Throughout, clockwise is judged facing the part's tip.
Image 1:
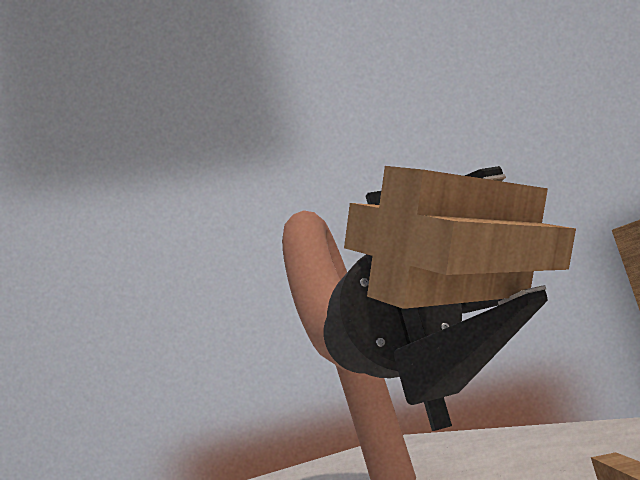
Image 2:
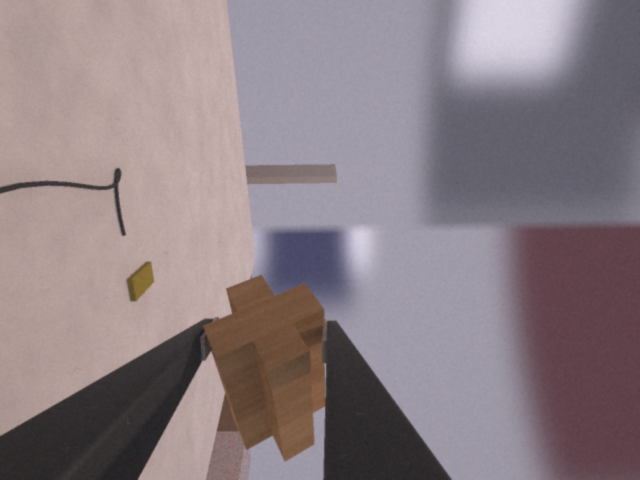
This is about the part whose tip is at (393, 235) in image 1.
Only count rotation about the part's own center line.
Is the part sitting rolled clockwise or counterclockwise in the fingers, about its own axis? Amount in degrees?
Clockwise, 31°
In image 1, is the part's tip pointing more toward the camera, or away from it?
Toward
